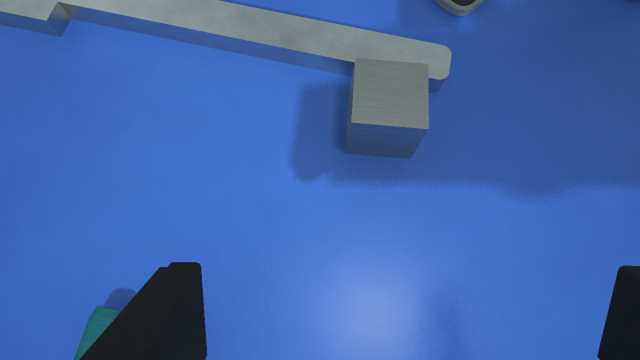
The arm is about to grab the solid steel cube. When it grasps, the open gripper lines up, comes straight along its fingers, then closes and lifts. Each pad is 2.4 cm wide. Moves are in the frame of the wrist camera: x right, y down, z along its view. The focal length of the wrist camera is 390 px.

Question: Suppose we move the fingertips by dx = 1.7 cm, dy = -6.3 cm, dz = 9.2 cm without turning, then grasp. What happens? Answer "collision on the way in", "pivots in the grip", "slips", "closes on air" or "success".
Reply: success

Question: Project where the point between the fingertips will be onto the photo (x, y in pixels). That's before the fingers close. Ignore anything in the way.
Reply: (399, 116)

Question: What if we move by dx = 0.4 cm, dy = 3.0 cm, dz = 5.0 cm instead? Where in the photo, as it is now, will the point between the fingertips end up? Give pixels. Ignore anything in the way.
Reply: (388, 345)

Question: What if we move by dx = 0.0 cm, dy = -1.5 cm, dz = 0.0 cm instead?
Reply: (407, 251)

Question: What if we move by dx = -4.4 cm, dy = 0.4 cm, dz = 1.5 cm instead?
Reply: (240, 308)

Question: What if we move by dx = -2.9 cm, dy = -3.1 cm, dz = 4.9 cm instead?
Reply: (299, 183)

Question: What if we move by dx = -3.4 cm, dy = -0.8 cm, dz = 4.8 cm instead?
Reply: (286, 247)

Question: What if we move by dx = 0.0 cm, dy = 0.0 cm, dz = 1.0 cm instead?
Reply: (399, 299)

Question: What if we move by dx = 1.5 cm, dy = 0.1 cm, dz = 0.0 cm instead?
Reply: (467, 317)
